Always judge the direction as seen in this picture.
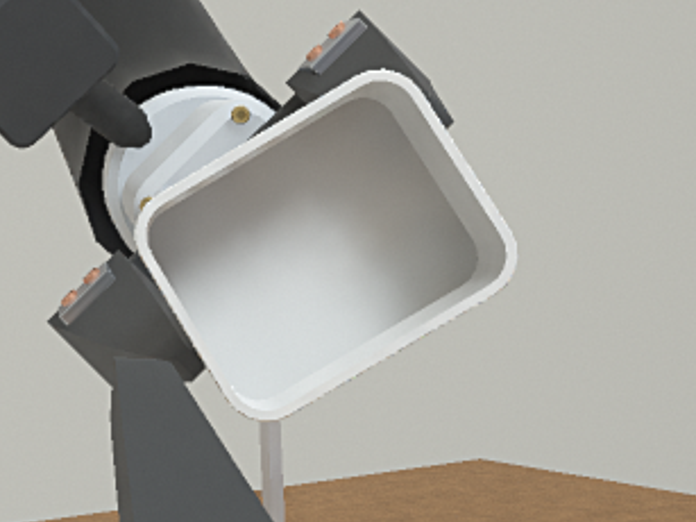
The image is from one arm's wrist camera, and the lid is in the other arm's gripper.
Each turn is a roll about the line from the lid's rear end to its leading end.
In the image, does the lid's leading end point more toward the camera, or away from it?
Toward
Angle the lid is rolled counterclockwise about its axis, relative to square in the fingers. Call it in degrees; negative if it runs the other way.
-14
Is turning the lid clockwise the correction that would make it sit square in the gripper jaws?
No
